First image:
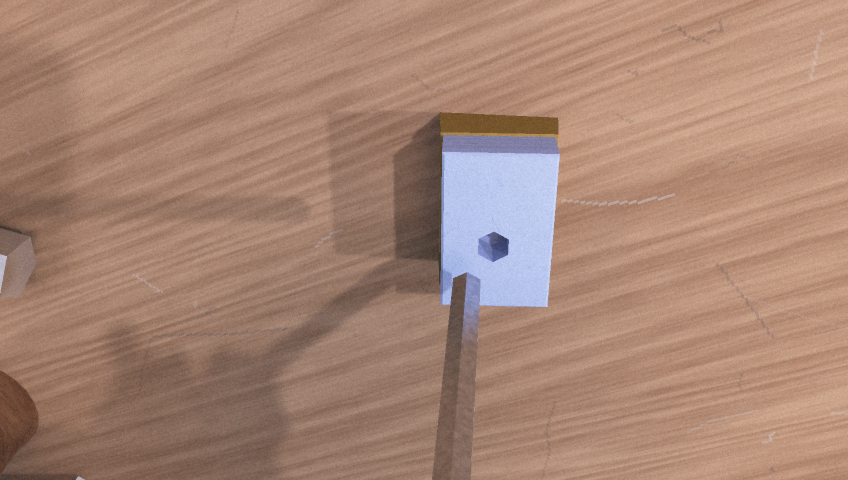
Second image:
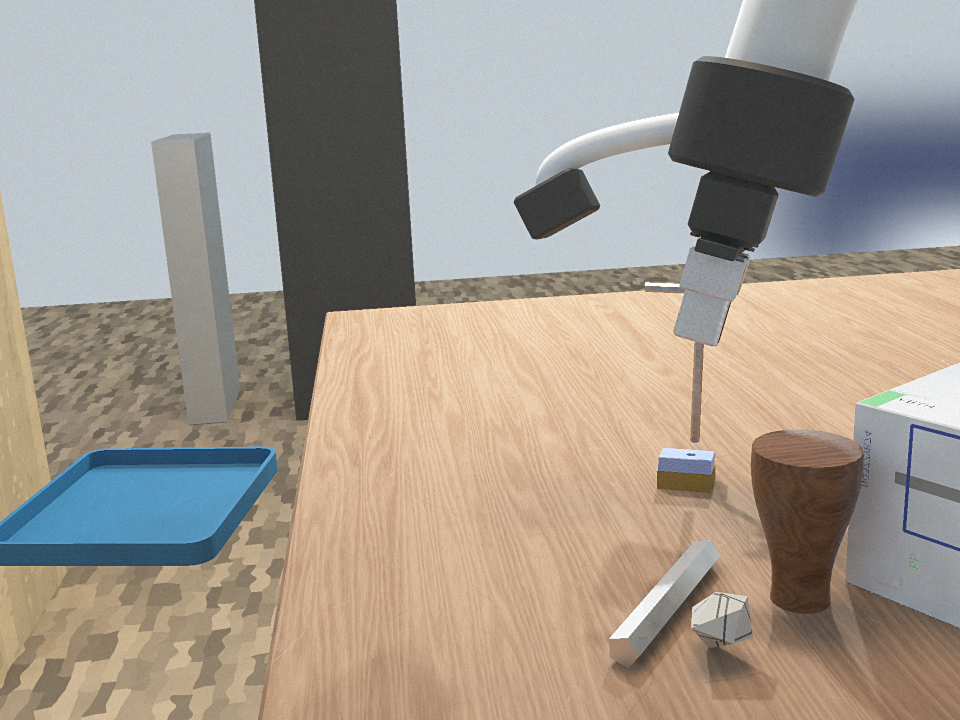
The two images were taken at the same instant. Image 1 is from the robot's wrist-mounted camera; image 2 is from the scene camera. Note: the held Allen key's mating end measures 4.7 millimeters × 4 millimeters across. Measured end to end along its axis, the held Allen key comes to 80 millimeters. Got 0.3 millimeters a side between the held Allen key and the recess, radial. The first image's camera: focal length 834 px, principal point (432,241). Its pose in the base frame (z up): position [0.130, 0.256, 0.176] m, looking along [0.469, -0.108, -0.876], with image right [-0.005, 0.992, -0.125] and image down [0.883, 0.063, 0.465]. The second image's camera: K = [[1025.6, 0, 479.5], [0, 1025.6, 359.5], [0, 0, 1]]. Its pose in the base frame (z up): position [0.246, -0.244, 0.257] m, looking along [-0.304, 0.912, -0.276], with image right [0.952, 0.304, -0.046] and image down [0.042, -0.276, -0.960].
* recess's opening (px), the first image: (493,247)
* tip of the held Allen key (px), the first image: (466,284)
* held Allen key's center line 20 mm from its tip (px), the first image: (460,368)
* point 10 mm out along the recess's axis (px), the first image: (495,279)
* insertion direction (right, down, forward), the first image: [0.04, -0.47, 0.88]
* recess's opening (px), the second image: (691,454)
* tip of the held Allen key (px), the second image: (694,441)
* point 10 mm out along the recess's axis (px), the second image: (691,435)
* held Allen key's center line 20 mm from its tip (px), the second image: (696,403)
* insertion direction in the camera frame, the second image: [0.02, 0.98, 0.19]
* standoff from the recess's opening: 8.0 mm
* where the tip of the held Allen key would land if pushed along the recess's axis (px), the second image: (694,457)
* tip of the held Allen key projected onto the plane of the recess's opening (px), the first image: (466,258)
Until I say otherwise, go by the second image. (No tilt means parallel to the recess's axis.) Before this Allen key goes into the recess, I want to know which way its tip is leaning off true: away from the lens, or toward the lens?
Away from the lens
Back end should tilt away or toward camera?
away
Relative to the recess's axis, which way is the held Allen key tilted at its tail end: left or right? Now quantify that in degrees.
1 degree right
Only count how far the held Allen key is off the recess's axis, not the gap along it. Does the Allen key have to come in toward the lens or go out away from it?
out
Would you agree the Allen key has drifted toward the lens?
Yes
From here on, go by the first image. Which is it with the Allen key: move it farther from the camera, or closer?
Move it closer to the camera, 1.9 mm.
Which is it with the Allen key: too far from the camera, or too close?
Too far from the camera, 1.9 mm.
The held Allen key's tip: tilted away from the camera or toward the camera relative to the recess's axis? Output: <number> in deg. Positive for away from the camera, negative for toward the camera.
-1
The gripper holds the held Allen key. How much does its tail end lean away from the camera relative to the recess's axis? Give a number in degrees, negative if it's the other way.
1
